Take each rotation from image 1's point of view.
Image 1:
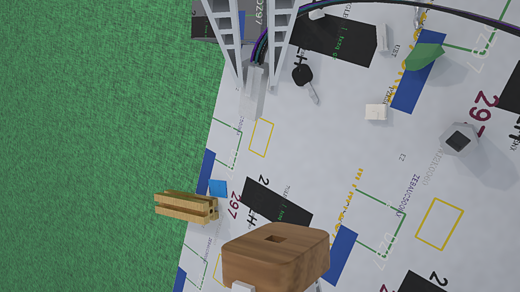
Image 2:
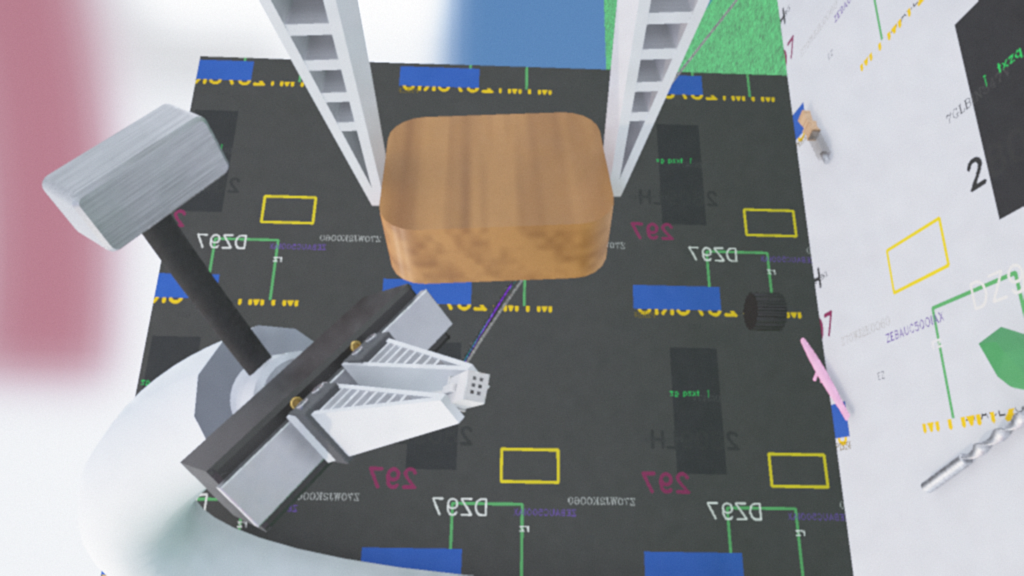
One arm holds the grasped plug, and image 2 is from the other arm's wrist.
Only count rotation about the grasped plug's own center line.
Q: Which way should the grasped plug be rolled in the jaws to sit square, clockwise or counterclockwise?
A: Counterclockwise
